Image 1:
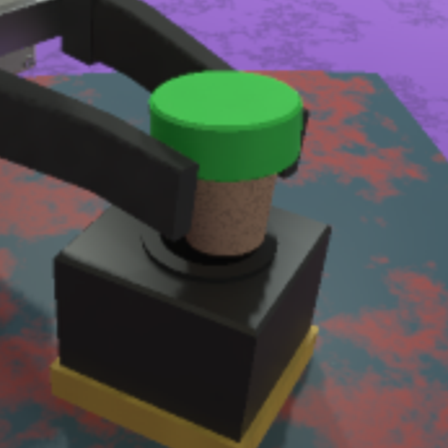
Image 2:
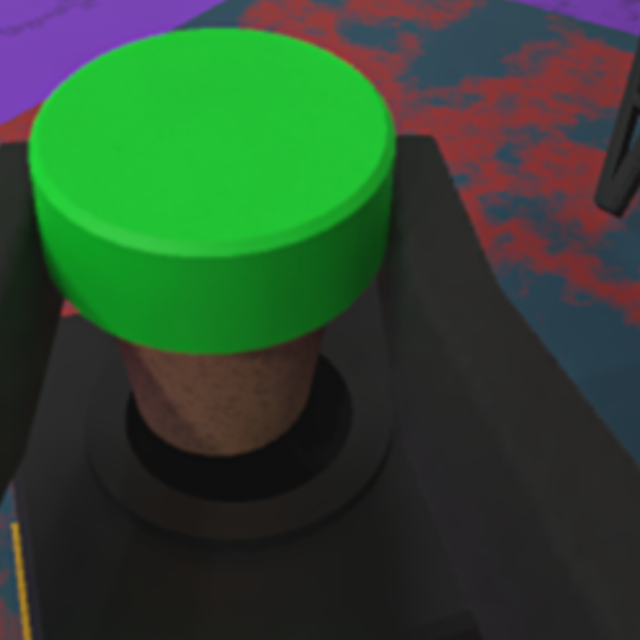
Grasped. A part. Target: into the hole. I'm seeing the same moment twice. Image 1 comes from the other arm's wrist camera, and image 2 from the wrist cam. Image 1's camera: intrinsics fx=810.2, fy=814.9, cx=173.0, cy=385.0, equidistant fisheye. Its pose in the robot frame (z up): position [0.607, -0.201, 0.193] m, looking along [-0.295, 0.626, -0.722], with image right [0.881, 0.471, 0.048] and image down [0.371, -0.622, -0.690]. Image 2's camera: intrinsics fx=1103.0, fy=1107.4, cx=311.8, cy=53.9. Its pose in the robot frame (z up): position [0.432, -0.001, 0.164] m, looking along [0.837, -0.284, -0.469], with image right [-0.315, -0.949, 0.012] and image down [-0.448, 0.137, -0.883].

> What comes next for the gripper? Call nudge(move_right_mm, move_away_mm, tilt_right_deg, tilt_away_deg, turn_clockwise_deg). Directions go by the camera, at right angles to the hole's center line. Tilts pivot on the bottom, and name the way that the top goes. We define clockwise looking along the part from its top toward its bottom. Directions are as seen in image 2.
nudge(2.0, -3.7, 0, 6, 0)

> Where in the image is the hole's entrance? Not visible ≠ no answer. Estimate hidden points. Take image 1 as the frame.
(210, 234)

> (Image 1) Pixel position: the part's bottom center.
(224, 233)

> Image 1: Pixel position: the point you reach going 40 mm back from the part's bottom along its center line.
(225, 103)

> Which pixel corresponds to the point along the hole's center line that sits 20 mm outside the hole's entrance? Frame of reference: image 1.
(215, 175)

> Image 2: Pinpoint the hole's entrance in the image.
(239, 408)

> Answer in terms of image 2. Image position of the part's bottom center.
(223, 380)

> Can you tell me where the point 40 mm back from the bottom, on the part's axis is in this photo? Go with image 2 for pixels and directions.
(214, 136)

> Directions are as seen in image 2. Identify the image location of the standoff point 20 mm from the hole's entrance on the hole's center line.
(236, 285)

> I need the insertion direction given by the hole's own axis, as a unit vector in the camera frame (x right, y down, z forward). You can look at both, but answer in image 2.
[-0.01, 0.88, 0.47]

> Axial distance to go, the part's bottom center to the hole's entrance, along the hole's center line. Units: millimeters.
1 mm

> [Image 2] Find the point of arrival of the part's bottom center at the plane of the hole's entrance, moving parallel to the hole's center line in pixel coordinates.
(223, 388)

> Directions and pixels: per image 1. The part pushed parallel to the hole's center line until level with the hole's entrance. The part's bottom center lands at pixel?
(224, 237)

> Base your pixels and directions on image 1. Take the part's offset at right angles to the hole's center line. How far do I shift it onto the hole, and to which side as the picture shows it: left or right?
4 mm to the left

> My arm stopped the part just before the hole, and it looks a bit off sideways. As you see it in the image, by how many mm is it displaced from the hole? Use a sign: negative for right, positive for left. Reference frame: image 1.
-4 mm
